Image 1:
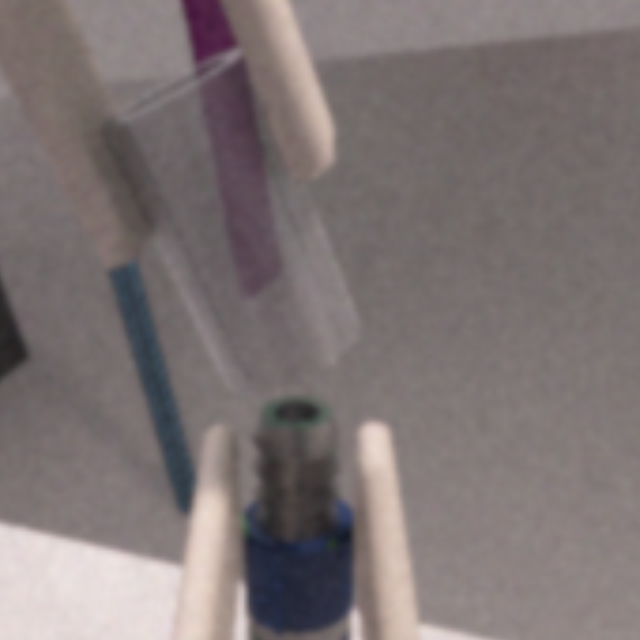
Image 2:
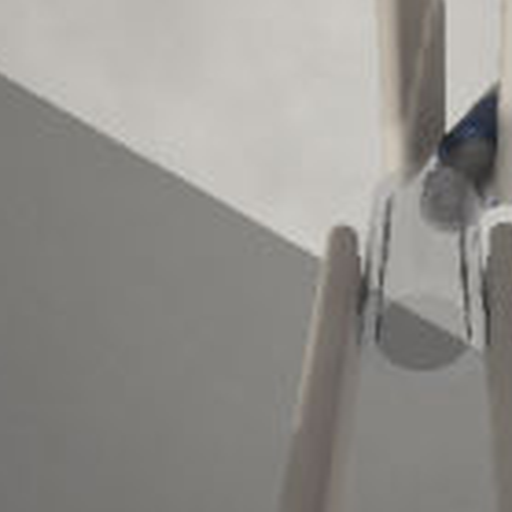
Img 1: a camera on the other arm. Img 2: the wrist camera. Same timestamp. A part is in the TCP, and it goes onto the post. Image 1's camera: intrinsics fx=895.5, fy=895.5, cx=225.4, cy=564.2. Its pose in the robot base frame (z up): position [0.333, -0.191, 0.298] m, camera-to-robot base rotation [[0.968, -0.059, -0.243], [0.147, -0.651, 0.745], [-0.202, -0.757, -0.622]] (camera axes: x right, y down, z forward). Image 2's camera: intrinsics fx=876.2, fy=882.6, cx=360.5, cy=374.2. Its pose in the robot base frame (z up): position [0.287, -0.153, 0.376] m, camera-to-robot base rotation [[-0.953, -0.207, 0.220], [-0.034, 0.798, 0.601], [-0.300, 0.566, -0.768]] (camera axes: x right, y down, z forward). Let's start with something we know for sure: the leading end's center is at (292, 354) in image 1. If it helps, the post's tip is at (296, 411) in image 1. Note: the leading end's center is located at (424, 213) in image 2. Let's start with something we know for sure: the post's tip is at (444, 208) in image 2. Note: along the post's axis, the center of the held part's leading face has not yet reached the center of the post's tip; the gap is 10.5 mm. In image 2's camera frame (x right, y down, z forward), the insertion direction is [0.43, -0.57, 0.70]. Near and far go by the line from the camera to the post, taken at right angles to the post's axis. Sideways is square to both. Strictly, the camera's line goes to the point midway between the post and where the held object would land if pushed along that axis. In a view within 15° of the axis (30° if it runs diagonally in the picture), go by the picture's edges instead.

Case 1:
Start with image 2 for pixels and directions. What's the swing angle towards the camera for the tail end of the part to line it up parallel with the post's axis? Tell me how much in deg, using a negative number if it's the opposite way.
-12.2
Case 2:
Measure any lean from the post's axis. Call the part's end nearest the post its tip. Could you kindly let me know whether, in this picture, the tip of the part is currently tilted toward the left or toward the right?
The tip is tilted toward the left.
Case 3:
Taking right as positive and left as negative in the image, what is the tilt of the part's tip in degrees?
-18.4°
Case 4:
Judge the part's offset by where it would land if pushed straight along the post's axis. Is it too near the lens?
Yes
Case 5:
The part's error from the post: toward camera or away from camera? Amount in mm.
Toward camera, 3.7 mm.
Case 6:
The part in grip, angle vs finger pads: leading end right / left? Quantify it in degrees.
0.0°
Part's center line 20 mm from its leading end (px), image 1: (226, 207)
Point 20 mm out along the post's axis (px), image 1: (294, 270)
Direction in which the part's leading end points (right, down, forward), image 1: [0.42, 0.75, 0.51]
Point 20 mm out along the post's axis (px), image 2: (400, 262)
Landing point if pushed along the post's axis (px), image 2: (446, 186)
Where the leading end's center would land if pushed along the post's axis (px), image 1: (293, 426)
